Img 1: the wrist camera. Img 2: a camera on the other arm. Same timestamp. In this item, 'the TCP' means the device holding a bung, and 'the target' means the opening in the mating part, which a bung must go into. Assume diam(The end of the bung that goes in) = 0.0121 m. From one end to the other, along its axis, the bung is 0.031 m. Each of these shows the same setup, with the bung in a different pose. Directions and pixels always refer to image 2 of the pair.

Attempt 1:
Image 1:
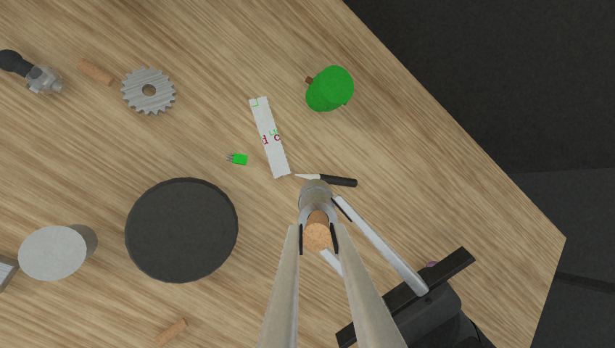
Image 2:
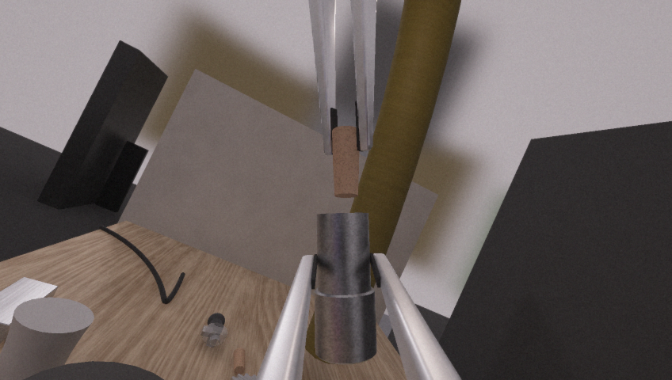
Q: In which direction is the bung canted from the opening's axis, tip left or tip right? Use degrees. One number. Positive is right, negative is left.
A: -1
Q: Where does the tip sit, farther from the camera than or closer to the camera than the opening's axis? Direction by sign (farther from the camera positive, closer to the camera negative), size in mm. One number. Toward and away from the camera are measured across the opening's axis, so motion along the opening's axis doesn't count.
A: 3.0
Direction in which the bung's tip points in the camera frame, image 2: [0.00, 0.98, -0.21]
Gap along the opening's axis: 8.1 mm

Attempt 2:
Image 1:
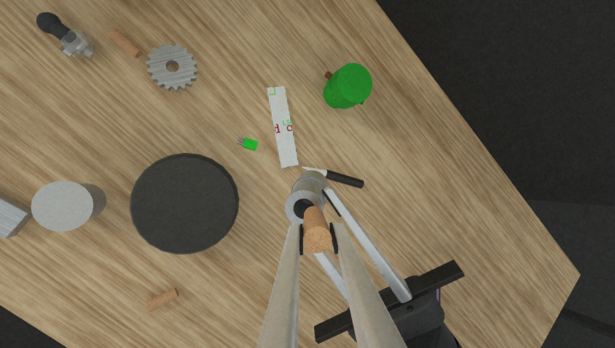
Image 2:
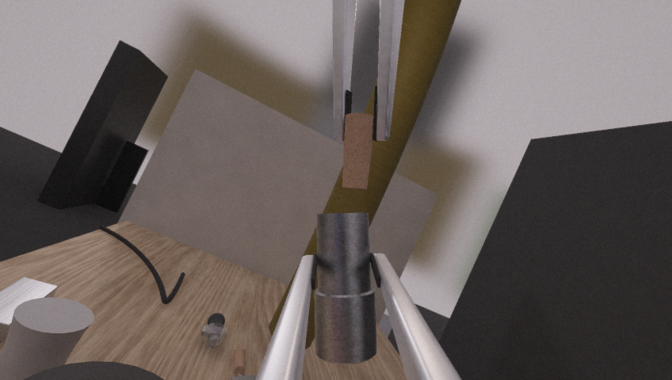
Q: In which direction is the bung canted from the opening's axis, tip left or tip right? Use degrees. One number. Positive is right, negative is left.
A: -6
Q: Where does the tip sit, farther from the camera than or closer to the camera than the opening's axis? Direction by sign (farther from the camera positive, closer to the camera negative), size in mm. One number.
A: -3.0
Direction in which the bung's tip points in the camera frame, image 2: [-0.08, 1.00, -0.02]
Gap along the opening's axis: 10.7 mm

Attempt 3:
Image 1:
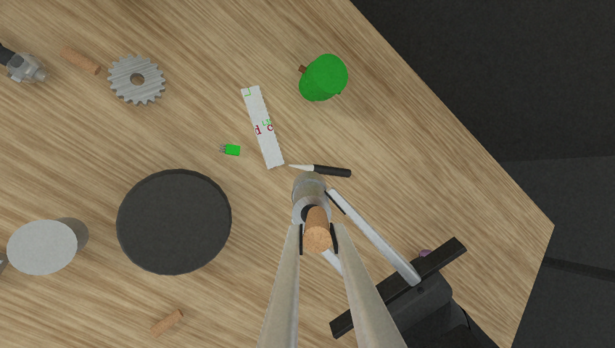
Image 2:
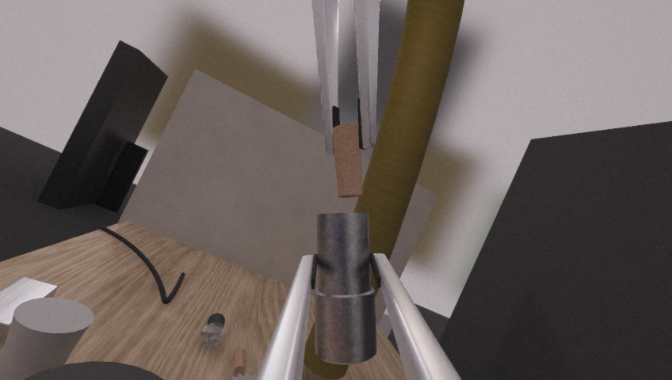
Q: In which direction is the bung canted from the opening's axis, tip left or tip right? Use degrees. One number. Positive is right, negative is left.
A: 2
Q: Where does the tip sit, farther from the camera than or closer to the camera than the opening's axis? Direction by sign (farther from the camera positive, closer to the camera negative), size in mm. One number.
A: 0.4
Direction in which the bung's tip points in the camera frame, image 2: [0.05, 0.99, -0.15]
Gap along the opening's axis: 7.7 mm

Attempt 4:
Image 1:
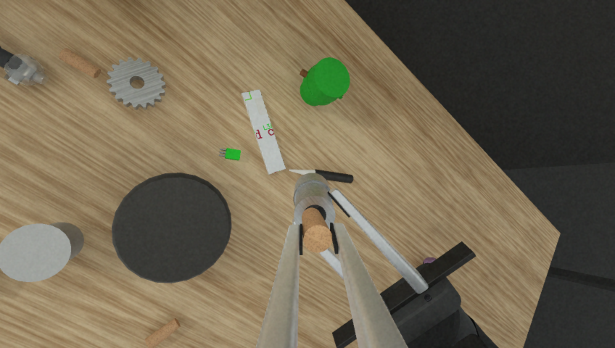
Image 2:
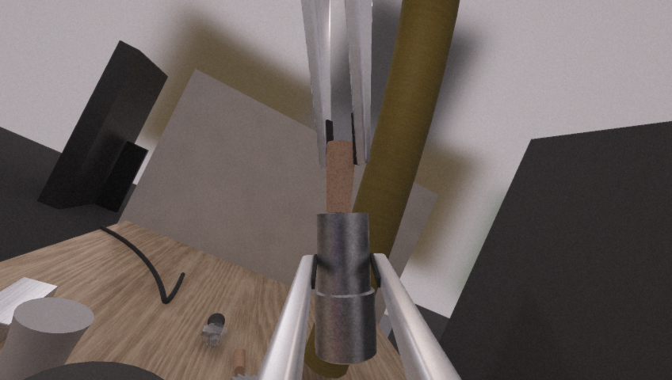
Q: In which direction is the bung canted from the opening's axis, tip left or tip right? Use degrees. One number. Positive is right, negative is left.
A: -4
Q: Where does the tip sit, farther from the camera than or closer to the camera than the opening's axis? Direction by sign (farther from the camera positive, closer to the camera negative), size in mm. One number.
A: 0.7
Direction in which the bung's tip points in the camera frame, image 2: [-0.05, 0.99, -0.09]
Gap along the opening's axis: 0.5 mm
